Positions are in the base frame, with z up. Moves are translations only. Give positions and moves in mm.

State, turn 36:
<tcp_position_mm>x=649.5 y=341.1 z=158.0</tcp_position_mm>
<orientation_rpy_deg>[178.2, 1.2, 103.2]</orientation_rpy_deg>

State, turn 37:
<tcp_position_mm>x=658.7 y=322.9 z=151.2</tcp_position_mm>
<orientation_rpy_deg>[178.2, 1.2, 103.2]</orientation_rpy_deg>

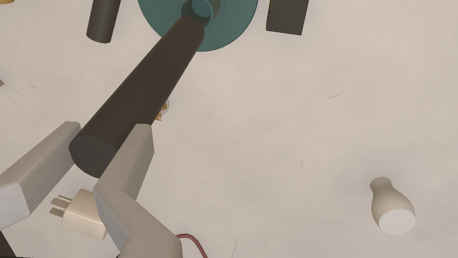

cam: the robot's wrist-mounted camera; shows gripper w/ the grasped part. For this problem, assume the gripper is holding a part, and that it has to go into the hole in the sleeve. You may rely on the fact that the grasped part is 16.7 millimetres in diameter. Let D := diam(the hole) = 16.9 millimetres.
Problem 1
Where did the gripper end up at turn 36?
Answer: x=649.5 y=341.1 z=158.0

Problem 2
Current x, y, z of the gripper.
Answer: x=658.7 y=322.9 z=151.2
